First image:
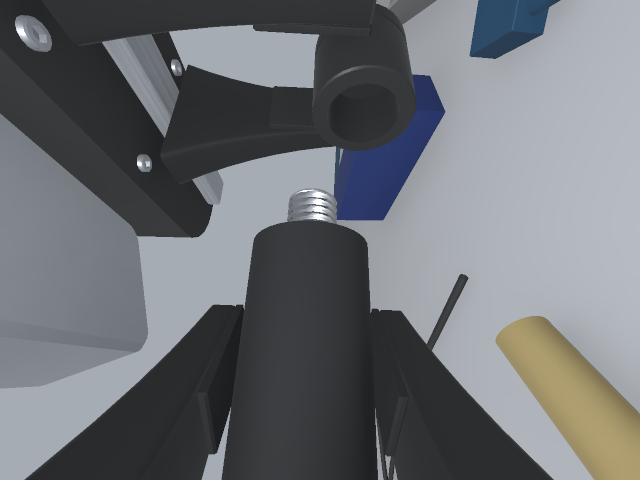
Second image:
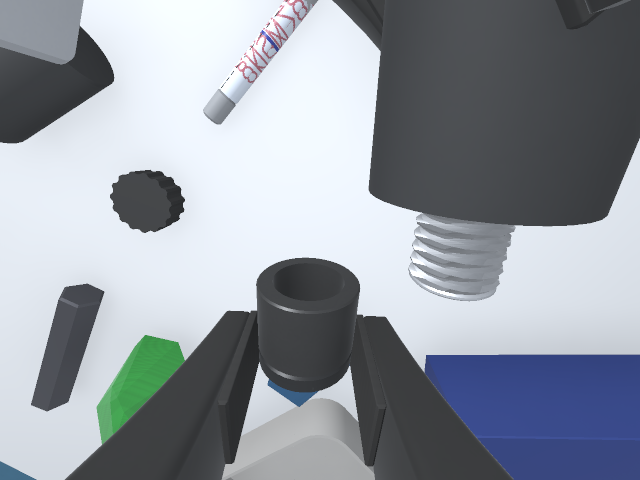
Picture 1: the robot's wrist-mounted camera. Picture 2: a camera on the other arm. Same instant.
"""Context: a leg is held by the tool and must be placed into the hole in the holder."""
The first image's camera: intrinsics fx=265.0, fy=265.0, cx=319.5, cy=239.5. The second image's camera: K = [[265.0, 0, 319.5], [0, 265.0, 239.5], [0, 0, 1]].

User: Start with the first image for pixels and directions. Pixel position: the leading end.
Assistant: x=312, y=201
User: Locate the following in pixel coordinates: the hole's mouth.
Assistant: x=362, y=116
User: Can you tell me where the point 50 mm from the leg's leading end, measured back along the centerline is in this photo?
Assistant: x=305, y=372
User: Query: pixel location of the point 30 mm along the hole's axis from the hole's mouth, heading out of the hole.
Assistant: x=368, y=225
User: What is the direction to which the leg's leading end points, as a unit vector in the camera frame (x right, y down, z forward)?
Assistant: [0.02, -0.90, 0.44]
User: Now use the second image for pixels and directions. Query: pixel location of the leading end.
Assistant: x=449, y=279
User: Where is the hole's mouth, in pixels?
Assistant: x=308, y=279
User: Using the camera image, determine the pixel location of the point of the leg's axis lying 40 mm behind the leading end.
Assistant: x=505, y=26
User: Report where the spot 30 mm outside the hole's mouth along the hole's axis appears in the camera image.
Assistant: x=315, y=150
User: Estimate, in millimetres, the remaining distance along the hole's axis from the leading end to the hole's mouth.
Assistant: 8 mm
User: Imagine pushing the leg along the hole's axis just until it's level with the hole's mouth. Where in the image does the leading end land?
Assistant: x=439, y=314
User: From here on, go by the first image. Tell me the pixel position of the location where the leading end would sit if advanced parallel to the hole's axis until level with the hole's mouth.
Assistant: x=313, y=180
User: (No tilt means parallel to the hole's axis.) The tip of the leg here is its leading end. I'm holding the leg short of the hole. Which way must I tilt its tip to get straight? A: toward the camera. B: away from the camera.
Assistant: A
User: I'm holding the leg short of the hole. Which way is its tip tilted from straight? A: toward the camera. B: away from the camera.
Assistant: B
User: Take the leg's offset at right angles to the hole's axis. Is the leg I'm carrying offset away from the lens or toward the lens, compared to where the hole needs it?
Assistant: It's offset away from the lens.
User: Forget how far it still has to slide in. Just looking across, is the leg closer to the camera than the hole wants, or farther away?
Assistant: farther away
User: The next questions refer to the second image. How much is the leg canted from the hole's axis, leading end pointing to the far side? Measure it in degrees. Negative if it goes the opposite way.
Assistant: 1
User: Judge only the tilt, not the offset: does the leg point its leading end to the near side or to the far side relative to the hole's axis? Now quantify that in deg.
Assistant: far side, 1 degree
